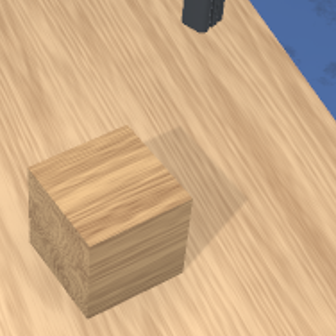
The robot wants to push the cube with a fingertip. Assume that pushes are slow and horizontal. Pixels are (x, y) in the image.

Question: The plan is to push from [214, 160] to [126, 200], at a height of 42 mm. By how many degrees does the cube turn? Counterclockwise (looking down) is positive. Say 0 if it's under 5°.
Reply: 0

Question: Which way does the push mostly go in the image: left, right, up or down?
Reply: left
